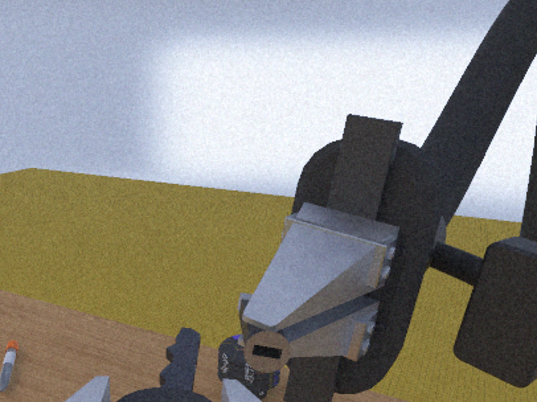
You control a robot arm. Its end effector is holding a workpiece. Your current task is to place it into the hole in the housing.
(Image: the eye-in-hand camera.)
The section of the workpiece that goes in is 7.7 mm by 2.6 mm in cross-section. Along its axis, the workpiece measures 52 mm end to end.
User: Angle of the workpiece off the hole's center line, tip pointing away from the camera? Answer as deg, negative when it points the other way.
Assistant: 1

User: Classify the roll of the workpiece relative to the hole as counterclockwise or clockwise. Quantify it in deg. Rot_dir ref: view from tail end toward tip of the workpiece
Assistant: 8° counterclockwise

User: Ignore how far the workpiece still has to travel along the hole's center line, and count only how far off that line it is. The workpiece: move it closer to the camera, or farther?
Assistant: Farther

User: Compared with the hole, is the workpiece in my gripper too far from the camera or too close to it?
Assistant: It's too close to the camera.

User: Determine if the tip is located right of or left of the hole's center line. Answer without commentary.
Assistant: left

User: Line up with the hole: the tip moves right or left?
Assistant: right

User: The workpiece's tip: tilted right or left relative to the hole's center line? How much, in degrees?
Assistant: 4° right
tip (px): (186, 332)
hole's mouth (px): (267, 351)
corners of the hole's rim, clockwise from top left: (254, 344), (282, 349), (280, 359), (251, 354)
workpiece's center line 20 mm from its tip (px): (177, 371)
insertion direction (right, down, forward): [0.06, -0.27, 0.96]
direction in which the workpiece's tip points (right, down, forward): [0.14, -0.25, 0.96]
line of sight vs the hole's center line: 29°
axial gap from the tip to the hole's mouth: 17.8 mm
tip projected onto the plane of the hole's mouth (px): (187, 304)
